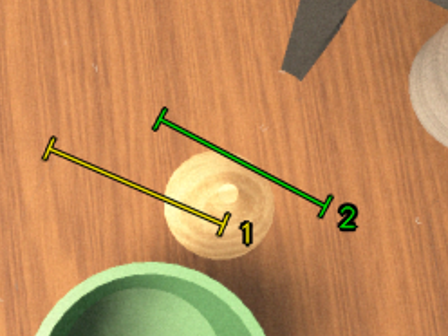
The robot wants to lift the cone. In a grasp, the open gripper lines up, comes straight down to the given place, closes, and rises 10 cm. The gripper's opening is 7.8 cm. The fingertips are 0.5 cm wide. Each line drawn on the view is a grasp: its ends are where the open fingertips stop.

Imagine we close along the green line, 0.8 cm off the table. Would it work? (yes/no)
no
